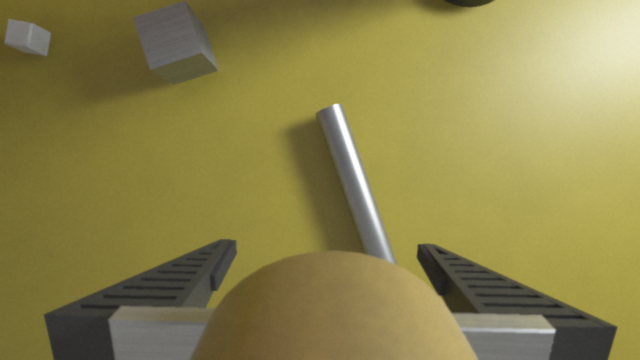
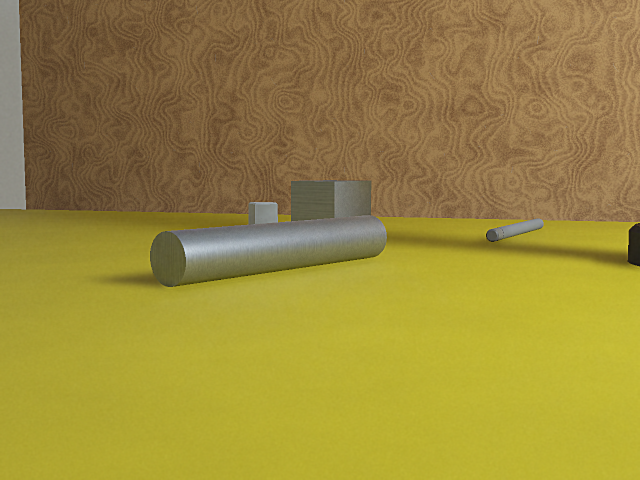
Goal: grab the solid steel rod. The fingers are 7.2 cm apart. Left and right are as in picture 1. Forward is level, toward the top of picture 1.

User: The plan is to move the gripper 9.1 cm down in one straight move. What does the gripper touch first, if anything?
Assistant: Nothing
